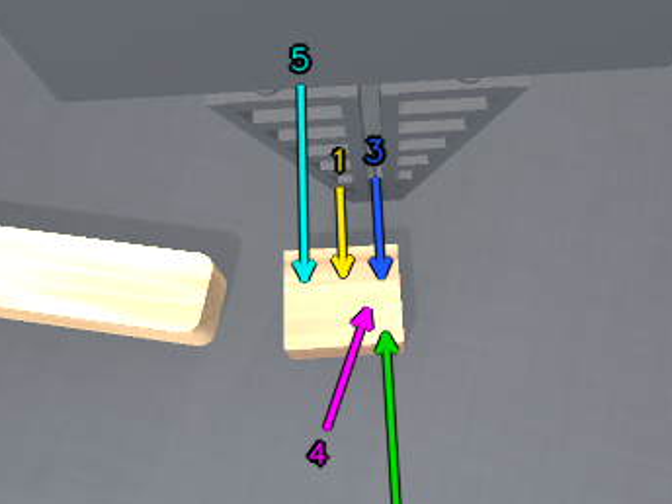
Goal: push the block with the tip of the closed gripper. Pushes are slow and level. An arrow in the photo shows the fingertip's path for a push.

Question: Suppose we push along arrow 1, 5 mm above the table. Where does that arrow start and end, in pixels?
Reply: From [339, 189] to [343, 274]

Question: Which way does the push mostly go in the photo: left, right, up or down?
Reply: down

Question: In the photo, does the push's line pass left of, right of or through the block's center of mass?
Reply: Through it

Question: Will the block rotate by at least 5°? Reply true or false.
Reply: false
